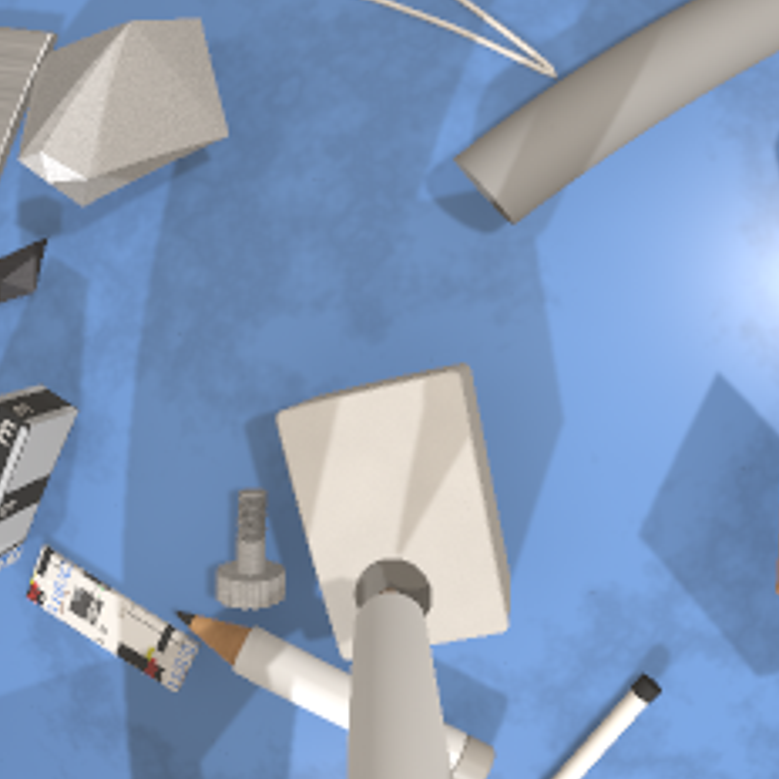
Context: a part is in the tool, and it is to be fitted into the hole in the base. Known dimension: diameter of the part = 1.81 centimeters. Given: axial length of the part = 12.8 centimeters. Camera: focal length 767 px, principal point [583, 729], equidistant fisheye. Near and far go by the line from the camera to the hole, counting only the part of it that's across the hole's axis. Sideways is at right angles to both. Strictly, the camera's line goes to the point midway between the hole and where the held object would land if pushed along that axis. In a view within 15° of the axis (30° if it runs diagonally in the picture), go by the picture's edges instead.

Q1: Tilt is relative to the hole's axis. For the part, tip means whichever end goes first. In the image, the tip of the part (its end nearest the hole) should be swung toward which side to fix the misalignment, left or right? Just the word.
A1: right
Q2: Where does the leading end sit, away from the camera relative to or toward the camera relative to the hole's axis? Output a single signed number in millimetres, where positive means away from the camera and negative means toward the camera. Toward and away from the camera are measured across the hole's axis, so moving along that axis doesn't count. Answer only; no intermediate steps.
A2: -3.8
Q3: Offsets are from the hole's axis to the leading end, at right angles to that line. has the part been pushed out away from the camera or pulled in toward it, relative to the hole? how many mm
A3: pulled in toward the camera, 3.8 mm
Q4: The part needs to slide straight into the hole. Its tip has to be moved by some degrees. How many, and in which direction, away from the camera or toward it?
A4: 5 degrees, toward the camera.
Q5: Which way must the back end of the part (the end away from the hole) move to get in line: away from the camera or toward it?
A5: Away from the camera
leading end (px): [388, 589]
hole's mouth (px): [393, 595]
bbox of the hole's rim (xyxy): [355, 558, 431, 632]
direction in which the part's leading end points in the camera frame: [-0.24, -0.49, 0.84]
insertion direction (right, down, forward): [-0.07, -0.51, 0.86]
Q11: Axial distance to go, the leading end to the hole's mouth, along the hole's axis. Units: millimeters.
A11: Hard to tell at this size: about 0 to 16 mm. A closer look would help.
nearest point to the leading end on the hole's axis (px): [389, 603]
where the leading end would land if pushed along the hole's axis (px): [392, 582]
